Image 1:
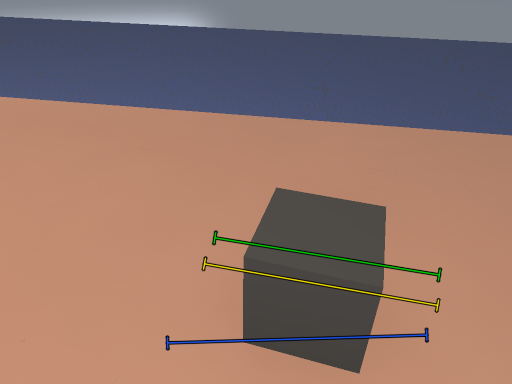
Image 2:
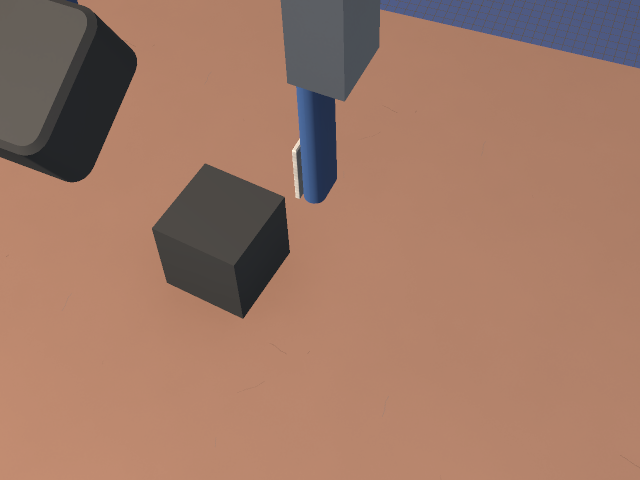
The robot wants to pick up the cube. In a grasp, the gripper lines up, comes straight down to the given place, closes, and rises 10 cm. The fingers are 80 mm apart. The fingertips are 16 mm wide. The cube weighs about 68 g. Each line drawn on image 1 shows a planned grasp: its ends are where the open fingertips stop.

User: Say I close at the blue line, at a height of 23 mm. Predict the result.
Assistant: A finger catches its edge, and pushes it aside.
